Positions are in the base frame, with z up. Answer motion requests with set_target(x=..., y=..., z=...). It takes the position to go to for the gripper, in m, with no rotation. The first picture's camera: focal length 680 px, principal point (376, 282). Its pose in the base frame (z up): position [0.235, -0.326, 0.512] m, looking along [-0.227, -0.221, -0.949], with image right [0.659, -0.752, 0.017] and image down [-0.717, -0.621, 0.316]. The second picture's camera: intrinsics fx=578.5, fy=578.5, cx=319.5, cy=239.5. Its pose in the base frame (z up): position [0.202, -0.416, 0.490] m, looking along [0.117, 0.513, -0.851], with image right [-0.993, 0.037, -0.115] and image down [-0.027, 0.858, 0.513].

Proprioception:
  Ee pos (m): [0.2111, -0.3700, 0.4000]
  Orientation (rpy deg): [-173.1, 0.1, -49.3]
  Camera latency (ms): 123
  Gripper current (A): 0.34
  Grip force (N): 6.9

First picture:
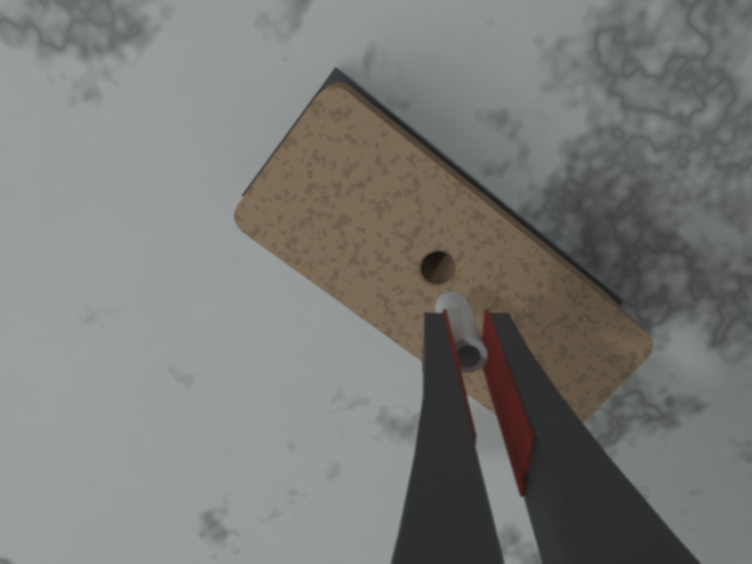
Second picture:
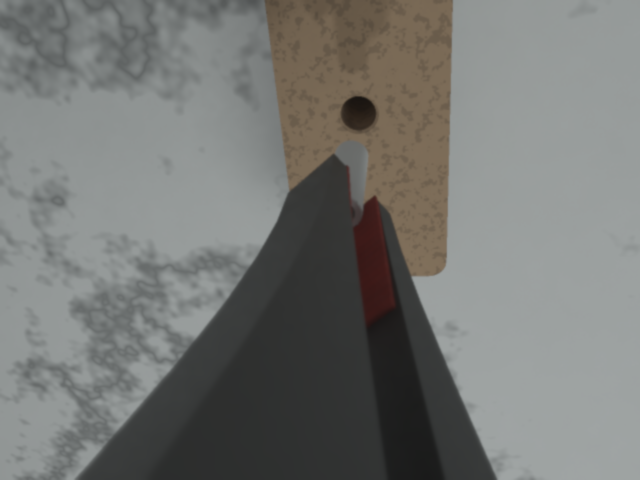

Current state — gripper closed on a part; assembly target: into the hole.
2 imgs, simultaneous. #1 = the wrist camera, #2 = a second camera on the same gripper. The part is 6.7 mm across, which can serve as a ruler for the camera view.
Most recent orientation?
[-173.1, 0.1, -49.3]

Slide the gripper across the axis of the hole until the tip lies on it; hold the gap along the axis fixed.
set_target(x=0.2113, y=-0.3699, z=0.4000)

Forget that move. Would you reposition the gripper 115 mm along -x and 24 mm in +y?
set_target(x=0.0961, y=-0.3460, z=0.4000)
